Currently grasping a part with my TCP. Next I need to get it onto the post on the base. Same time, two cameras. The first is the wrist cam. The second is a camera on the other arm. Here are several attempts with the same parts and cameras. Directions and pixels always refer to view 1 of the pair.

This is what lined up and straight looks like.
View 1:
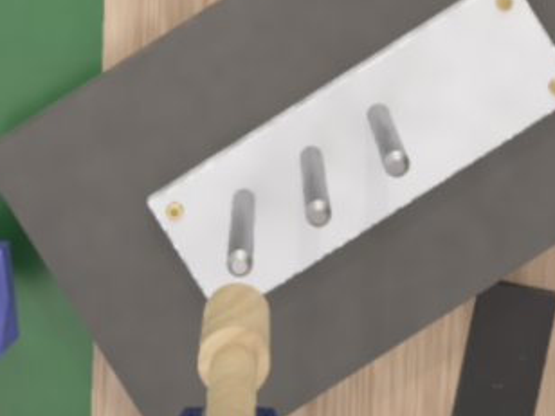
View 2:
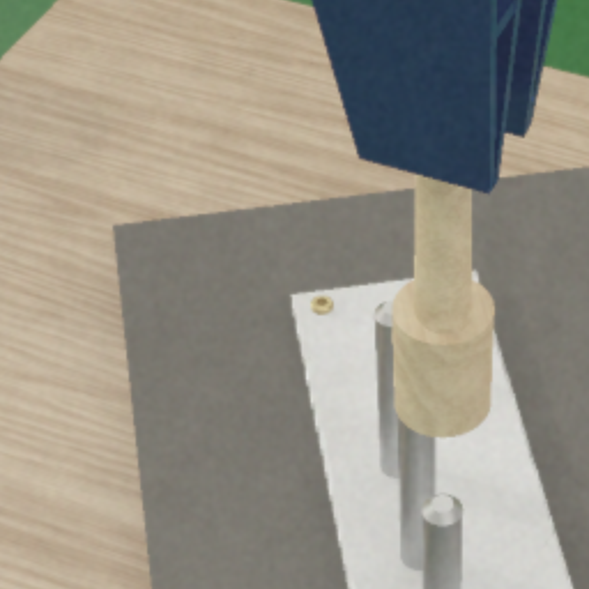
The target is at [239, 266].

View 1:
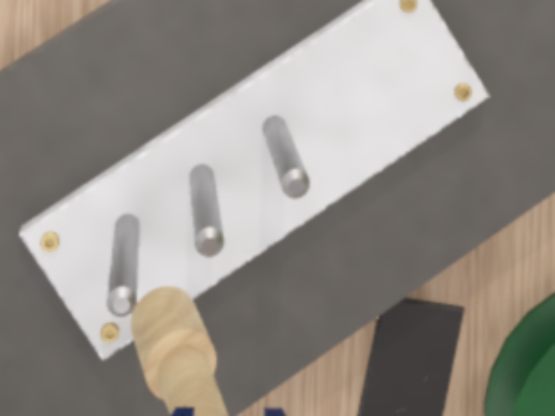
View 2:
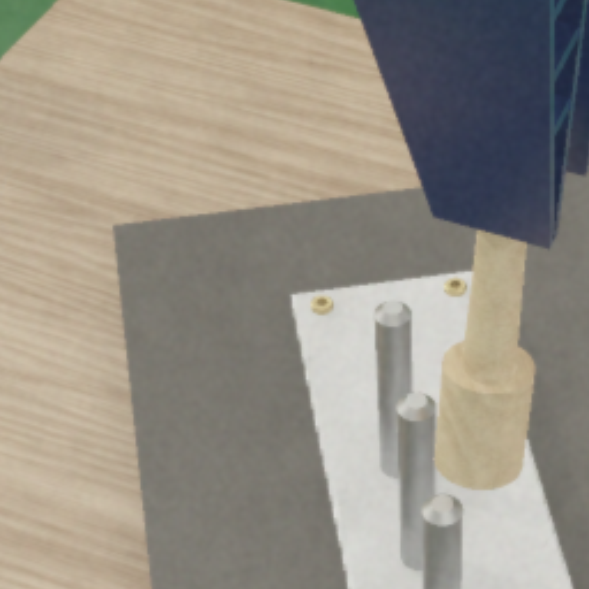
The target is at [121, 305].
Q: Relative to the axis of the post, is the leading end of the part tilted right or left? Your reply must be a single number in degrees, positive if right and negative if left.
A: -10
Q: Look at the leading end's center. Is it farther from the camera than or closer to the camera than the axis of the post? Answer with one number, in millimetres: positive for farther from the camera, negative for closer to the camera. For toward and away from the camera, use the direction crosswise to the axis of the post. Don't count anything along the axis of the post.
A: 2.4
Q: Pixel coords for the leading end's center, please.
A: [163, 318]
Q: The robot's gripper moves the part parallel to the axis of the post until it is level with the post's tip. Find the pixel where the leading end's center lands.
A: [163, 315]
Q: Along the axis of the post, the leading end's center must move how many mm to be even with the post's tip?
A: 1.3 mm
